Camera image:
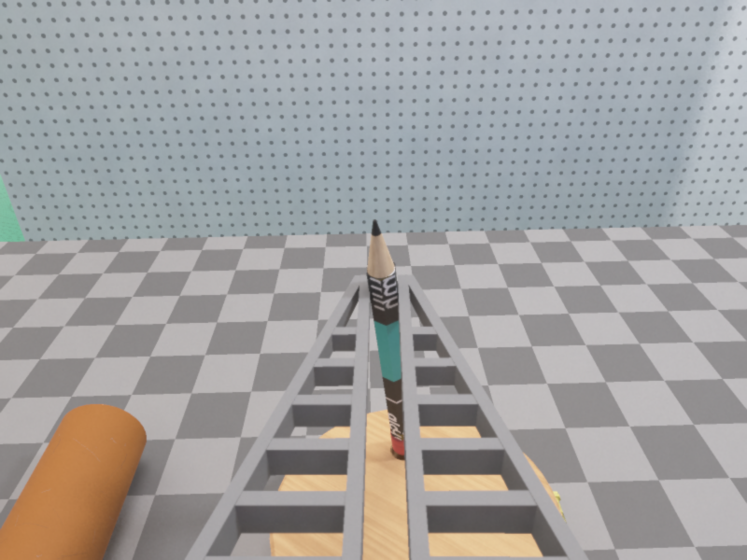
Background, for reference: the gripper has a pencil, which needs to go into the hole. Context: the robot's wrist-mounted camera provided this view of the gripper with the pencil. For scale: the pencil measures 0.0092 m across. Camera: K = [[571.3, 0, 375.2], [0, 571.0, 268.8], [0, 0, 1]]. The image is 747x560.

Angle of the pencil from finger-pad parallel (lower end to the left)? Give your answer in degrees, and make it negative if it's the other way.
-5
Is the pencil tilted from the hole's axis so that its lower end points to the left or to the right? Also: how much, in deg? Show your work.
Lower end at (404, 445)
50 mm back along its center line: (393, 363)
If it were straight, that would be at (405, 344)
The difference has a component of 12.0 px to the left
At about 2.95 px/mm, that's 12.0 / 2.95 = 4.1 mm
Its tail end leans asin(4.1 / 50) = 5° that way, so its lower end points to the right
Answer: right, 5 deg
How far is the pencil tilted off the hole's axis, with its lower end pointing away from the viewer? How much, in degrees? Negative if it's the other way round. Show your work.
If it were straight, the pencil would be seen about 42° from end-on
It's seen about 32° from end-on
Its tail end leans 42 - 32 = 10° toward the viewer, so its lower end points away from the viewer
Answer: +10
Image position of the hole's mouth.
(404, 449)
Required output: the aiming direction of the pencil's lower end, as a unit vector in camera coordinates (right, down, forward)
[0.10, 0.75, 0.66]
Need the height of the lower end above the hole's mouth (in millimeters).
2.2 mm
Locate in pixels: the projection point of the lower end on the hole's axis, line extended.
(404, 445)
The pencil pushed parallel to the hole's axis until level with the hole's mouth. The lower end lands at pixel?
(404, 449)
